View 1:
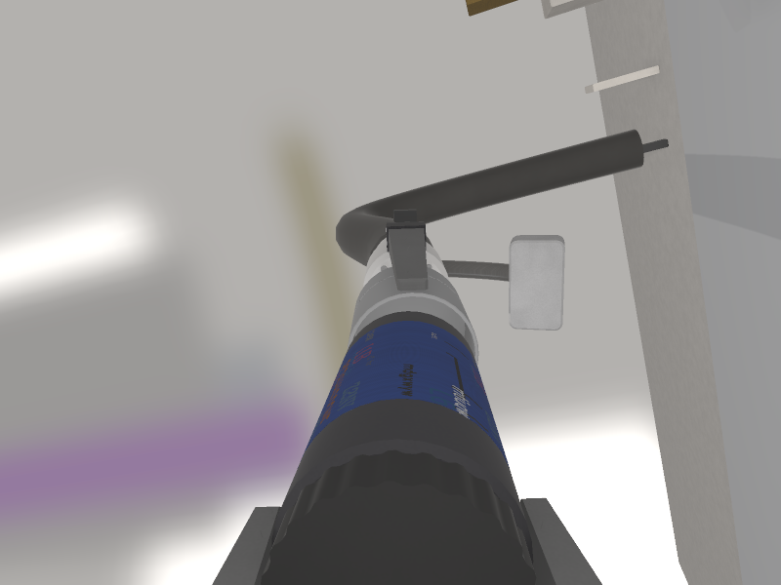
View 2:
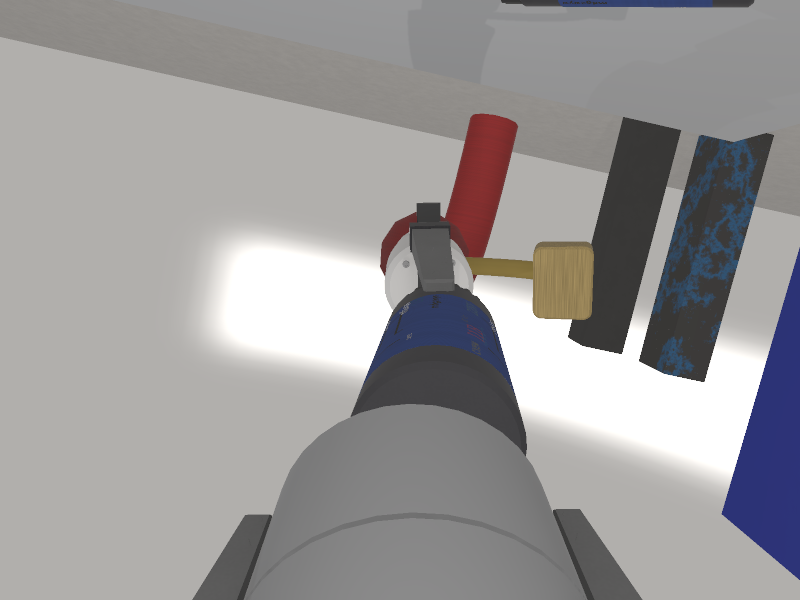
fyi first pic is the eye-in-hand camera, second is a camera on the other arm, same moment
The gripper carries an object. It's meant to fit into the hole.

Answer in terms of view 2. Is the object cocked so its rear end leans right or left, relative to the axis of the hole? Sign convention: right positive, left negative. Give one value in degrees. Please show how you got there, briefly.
Leading end at [435, 449]
50 mm back along its center line: [438, 388]
If it were straight, that would be at [428, 382]
The difference has a component of 9.4 px right
At about 2.46 px/mm, that's 9.4 / 2.46 = 3.8 mm
Its rear end leans asin(3.8 / 50) = 4° that way, so its leading end points left
So: 4

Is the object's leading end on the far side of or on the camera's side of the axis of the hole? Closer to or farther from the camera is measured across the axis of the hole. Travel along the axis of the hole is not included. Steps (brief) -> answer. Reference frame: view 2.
View 2: leading end at [435, 449], hole at [412, 525]
View 1: leading end at [409, 375], hole at [412, 356]
Let g be the gap along the axis, d the offset away from view 2's camera, and s the offset to the right in view 2
s ≈ 7.8 mm
In view 2 it looks 22.4 mm out along the axis: 0.62 g - 0.78 d + 0.03 s = 22.4
In view 1 it looks -2.4 mm across the axis (right is positive): -0.99 d + 0.12 s = -2.4
Solving: g = 40.0 mm, d = 3.4 mm
So: Far side

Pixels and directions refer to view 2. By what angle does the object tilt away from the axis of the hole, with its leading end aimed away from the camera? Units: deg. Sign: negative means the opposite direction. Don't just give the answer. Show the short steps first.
Leading end at [435, 449]
50 mm back along its center line: [438, 388]
If it were straight, that would be at [428, 382]
The difference has a component of 6.3 px away from the camera
At about 2.25 px/mm, that's 6.3 / 2.25 = 2.8 mm
Its rear end leans asin(2.8 / 50) = 3° that way, so its leading end points towards the camera
So: -3

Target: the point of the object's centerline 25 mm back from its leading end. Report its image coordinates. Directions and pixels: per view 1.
[408, 397]

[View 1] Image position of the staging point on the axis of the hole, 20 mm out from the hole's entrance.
[414, 372]

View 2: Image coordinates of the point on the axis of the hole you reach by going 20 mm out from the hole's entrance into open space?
[411, 478]

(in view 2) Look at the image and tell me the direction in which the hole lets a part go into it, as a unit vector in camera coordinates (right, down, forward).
[-0.01, 0.28, -0.96]

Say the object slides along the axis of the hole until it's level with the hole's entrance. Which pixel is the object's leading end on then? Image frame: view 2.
[444, 534]

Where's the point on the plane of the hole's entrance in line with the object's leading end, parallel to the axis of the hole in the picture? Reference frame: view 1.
[406, 341]
